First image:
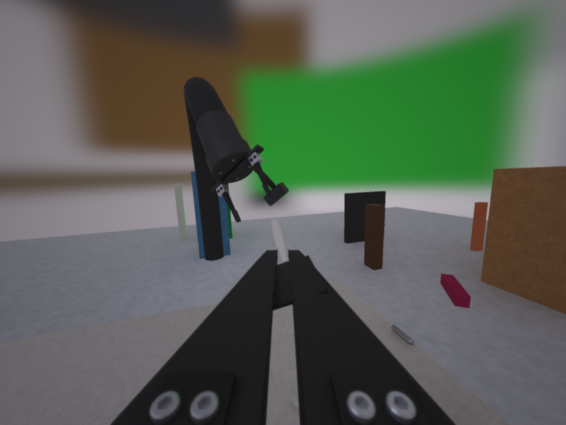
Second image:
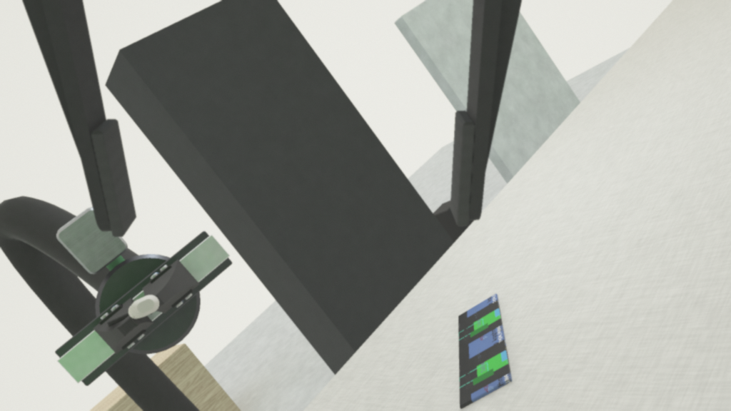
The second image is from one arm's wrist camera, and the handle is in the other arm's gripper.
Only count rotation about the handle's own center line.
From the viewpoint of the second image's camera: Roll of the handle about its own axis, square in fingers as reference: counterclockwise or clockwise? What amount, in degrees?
Clockwise, 16°
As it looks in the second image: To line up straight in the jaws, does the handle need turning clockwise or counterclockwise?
Counterclockwise
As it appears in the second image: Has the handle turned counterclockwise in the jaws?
No
